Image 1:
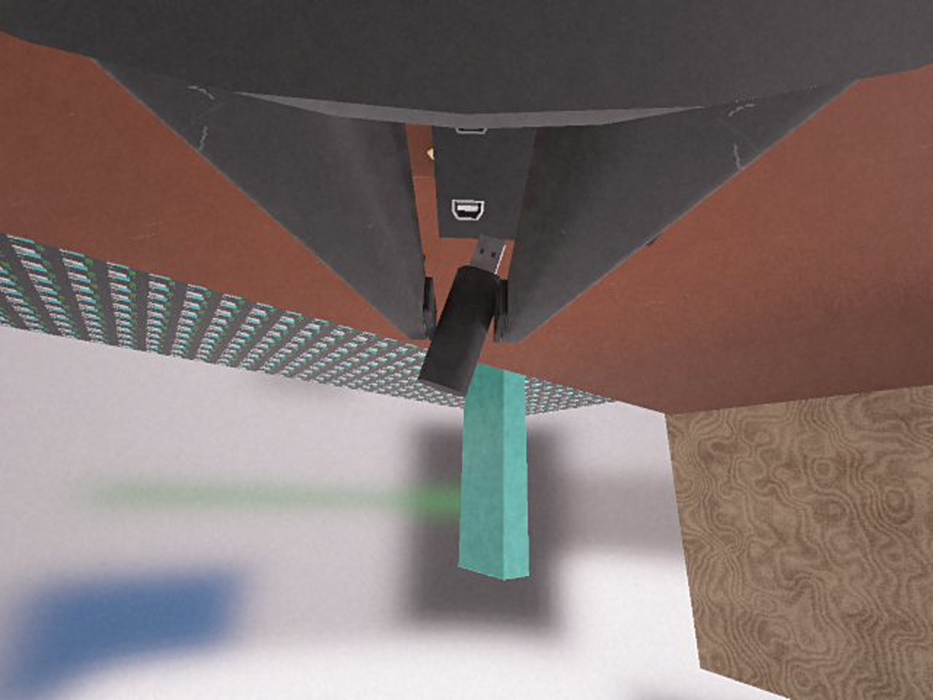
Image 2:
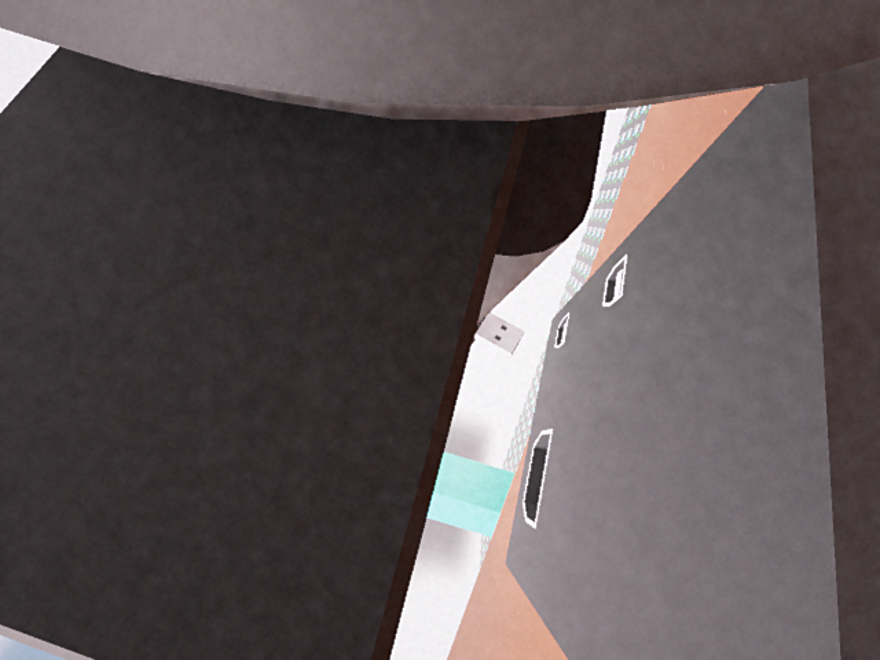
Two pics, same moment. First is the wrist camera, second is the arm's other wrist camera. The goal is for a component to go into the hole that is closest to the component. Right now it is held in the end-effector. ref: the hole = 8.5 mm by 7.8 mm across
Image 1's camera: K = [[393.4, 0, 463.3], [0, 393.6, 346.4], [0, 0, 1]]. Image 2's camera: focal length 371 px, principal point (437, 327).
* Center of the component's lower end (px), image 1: (492, 242)
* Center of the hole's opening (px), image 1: (467, 210)
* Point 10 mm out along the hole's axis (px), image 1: (466, 236)
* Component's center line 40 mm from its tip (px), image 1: (450, 363)
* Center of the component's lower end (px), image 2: (516, 346)
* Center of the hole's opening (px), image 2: (561, 332)
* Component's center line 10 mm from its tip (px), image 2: (486, 330)
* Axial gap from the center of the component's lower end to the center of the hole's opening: 11.9 mm
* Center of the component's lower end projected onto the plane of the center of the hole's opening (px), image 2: (557, 357)
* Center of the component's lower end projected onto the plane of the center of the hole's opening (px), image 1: (492, 210)
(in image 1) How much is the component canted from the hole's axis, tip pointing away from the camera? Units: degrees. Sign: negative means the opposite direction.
-5
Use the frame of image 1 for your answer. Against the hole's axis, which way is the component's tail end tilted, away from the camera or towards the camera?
Away
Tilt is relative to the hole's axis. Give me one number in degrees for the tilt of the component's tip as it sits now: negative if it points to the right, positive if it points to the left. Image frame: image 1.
-17°
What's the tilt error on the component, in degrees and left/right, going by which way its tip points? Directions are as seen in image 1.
17° right
